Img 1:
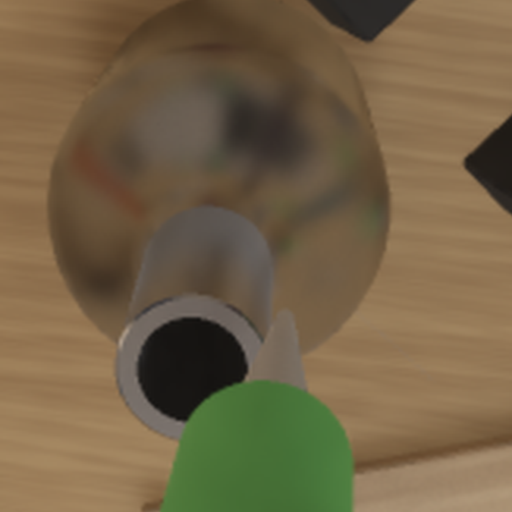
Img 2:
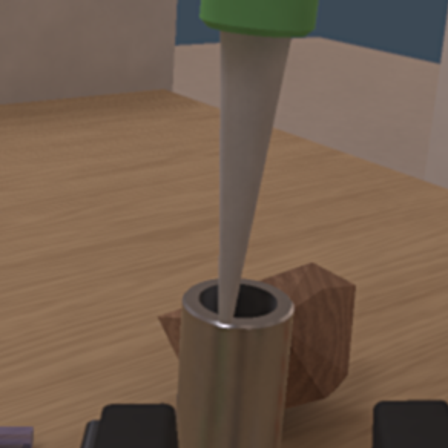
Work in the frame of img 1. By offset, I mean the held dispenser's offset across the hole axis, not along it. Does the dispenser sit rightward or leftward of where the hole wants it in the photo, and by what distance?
Rightward, 10.0 mm
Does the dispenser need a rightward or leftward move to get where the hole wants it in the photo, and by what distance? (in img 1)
Leftward, 10.0 mm
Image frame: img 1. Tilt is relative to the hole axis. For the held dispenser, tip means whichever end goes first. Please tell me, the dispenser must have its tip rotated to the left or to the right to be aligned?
To the left.
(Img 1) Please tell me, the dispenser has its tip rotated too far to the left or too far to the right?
Too far to the right.
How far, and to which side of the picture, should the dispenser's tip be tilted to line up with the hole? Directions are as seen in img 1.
3° to the left
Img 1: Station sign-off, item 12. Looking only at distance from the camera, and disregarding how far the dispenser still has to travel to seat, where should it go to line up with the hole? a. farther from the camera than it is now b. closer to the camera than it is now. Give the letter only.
a
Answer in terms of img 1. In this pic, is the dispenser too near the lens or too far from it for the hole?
Too near
